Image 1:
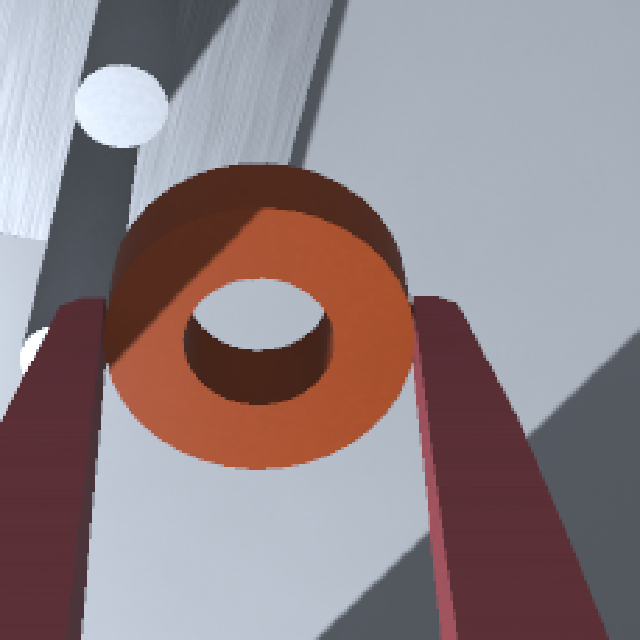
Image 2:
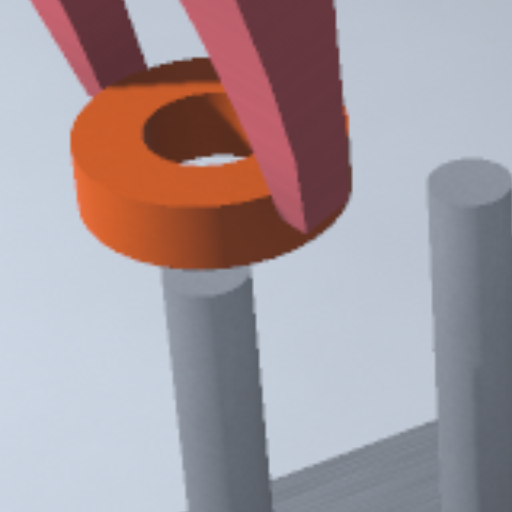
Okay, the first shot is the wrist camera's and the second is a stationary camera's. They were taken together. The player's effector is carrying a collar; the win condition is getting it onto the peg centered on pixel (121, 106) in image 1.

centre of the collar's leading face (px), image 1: (258, 290)
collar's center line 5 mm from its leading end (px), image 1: (258, 322)
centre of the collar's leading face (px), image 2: (215, 192)
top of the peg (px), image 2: (206, 270)
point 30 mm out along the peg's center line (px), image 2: (183, 47)
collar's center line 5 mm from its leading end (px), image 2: (211, 152)
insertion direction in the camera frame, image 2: [0.03, 0.82, 0.57]
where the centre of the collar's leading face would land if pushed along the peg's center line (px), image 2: (231, 357)
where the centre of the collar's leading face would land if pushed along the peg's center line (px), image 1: (257, 170)
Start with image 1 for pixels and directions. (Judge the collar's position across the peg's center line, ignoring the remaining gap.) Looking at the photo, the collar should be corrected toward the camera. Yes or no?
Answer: Yes
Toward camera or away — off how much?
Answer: 7 mm away from the camera.
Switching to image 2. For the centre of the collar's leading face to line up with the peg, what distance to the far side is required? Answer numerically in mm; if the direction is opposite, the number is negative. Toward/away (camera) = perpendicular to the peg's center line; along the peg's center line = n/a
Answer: 17
